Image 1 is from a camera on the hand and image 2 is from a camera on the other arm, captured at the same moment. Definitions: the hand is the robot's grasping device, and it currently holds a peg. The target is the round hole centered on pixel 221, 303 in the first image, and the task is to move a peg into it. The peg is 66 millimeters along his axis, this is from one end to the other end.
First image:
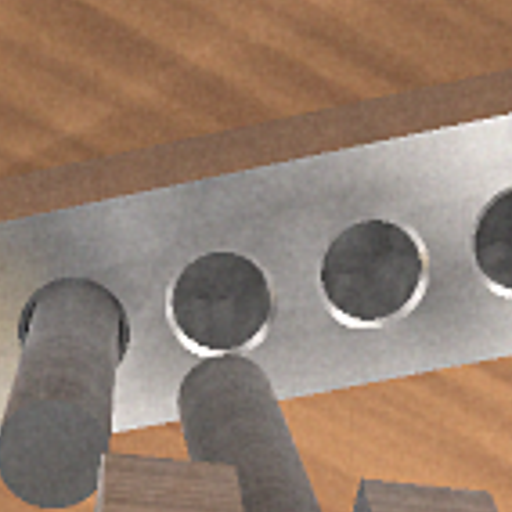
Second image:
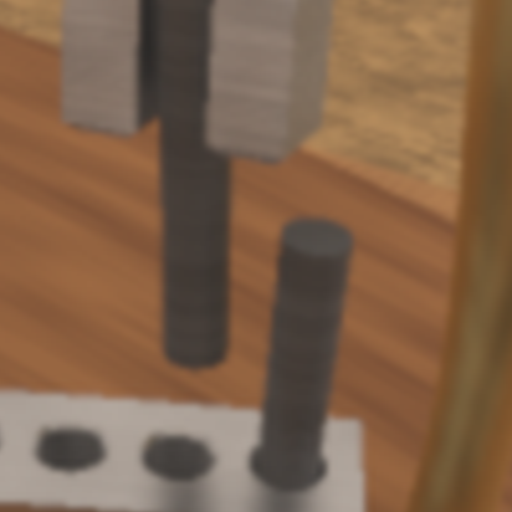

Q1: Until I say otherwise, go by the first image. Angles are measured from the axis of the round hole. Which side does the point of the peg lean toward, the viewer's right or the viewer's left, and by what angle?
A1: The viewer's left, 4°
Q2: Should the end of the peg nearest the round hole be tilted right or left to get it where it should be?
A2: right
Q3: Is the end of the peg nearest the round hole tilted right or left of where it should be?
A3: left
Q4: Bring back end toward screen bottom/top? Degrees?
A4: Toward screen top, 3°
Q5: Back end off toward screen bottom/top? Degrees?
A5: Toward screen bottom, 3°
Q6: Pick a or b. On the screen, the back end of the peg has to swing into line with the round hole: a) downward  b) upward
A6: b
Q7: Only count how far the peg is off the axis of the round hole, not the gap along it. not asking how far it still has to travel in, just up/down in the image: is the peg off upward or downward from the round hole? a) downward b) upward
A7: a
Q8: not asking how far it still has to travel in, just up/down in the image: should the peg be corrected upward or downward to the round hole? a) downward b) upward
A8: b
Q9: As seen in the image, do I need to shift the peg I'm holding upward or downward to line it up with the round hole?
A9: upward
